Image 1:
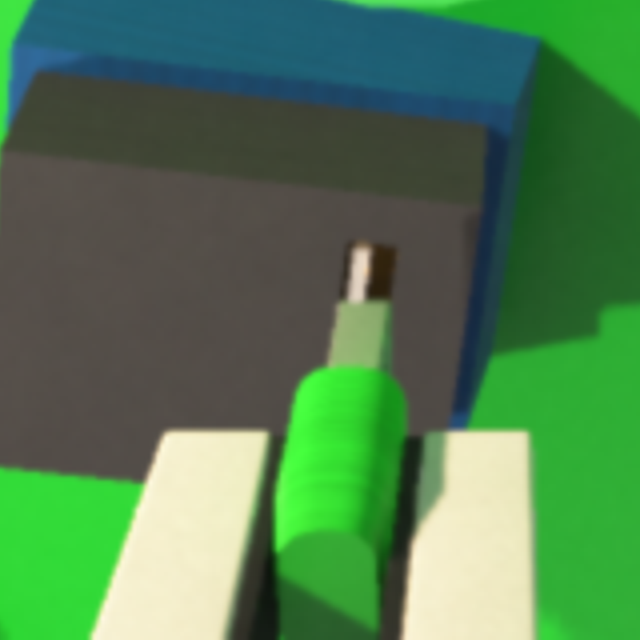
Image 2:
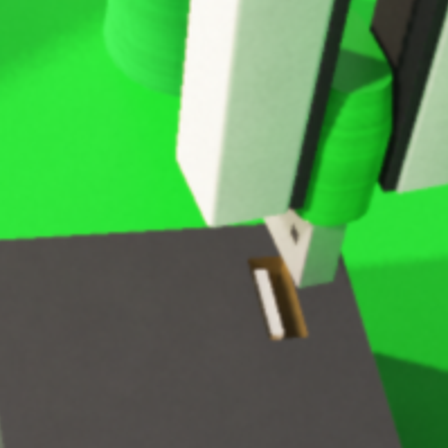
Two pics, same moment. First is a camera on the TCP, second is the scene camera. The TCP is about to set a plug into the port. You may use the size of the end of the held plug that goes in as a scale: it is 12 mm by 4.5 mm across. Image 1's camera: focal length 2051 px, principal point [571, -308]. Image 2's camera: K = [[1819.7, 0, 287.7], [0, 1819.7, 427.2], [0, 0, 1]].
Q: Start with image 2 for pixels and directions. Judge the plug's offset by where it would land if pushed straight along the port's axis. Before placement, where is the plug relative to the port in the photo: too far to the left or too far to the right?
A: It's too far to the right.
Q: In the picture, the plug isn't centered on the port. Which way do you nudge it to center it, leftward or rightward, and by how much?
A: Leftward, 1 mm
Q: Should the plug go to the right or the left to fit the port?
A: It should go to the left.
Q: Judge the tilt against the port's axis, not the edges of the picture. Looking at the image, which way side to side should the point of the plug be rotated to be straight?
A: Left
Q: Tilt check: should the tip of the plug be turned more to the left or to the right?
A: left
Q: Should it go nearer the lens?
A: Yes
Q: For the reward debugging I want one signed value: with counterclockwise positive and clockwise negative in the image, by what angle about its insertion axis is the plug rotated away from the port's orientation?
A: 8°
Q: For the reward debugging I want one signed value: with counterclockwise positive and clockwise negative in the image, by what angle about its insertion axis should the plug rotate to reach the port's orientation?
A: -8°
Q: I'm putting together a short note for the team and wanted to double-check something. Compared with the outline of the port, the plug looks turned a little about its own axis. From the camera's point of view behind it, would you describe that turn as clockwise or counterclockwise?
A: Counterclockwise
